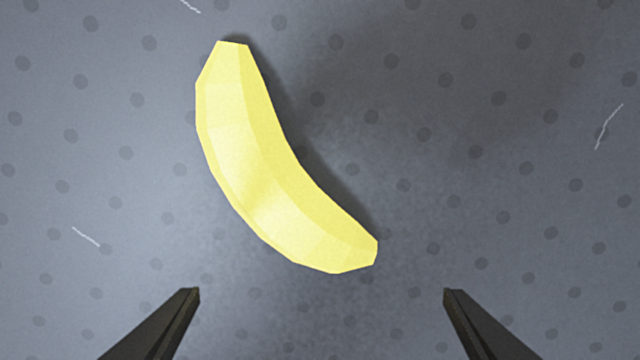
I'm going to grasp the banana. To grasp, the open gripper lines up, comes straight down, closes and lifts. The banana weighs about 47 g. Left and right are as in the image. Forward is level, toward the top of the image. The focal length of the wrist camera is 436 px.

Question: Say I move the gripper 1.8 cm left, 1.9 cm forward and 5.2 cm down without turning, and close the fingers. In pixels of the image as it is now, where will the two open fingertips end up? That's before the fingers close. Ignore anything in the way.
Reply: (185, 182) and (365, 183)

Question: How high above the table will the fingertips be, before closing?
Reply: 0.9 cm

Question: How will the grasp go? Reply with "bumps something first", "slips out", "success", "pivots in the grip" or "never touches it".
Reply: success
